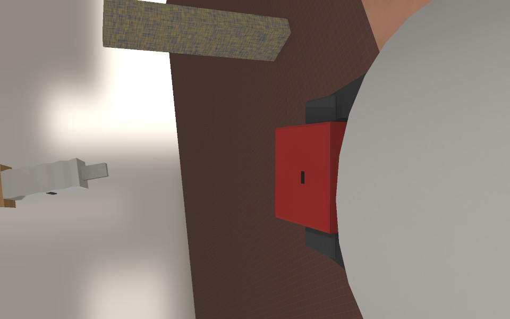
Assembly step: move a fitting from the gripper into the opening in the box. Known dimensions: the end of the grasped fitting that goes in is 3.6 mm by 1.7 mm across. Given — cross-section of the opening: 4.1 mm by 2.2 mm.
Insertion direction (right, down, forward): [0.91, 0.00, 0.41]

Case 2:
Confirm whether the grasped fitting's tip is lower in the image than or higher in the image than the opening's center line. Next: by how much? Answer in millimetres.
3 mm higher

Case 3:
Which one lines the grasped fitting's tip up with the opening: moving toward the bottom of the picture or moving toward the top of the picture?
Down

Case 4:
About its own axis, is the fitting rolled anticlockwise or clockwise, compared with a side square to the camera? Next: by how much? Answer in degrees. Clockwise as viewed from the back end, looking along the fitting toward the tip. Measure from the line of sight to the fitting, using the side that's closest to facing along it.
Can't tell exactly from this view: probably between 13° clockwise and 22° anticlockwise. I'd look again from closer, or from another side.

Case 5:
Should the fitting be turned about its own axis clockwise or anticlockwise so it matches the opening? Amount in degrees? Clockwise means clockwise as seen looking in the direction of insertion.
Unclear from this view: probably between 35° clockwise and 0°. A closer look or another angle would help.

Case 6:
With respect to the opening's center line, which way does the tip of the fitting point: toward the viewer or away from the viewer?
Toward

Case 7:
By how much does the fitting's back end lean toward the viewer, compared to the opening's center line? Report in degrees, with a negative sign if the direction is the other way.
-18
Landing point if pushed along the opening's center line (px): [303, 167]
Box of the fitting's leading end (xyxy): [105, 162, 108, 176]
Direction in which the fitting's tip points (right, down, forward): [0.98, -0.17, 0.11]
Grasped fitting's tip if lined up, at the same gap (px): [106, 182]

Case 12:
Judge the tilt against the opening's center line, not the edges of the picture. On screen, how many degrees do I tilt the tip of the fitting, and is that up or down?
9°, down
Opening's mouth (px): [302, 177]
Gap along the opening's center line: 62 mm
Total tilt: 20°
